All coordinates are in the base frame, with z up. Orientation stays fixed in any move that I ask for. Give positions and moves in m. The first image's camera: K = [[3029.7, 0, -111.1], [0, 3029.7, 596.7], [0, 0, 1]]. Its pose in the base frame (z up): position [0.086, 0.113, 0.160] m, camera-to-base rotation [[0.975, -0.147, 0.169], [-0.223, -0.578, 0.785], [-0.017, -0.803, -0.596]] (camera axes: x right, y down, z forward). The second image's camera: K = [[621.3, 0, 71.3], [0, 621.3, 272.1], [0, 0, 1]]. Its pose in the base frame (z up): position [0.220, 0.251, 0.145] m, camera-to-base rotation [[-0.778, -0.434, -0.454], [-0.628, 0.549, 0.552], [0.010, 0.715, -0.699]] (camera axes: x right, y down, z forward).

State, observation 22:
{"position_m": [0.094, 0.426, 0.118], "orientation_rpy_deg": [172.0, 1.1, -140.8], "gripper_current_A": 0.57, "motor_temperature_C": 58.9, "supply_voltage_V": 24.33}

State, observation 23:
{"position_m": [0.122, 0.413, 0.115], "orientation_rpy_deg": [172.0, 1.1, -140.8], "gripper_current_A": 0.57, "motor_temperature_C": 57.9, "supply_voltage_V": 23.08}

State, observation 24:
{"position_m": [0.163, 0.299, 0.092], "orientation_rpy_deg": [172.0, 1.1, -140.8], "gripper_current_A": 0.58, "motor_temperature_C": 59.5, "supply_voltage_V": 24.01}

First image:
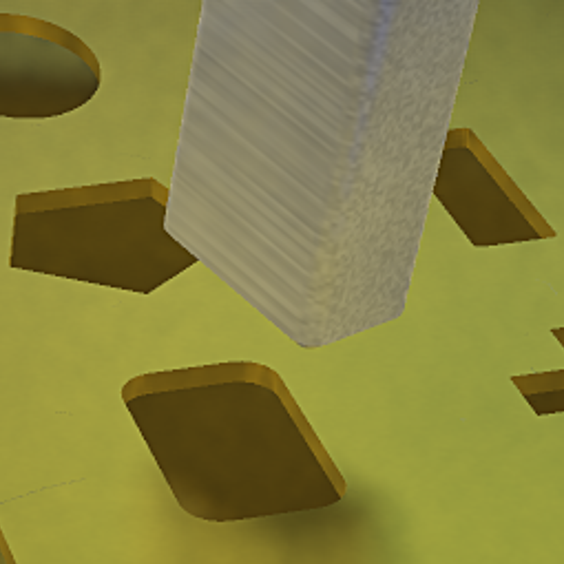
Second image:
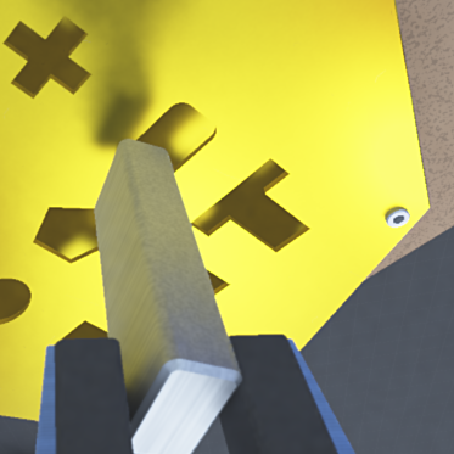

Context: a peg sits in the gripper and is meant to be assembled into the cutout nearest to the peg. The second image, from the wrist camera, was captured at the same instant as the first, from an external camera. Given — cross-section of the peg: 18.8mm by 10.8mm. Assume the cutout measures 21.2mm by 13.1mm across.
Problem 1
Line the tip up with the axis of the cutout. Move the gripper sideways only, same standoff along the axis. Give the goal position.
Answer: [0.157, 0.292, 0.092]
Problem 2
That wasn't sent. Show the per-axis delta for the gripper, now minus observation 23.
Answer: [0.041, -0.114, -0.023]
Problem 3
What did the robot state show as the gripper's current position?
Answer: [0.163, 0.299, 0.092]
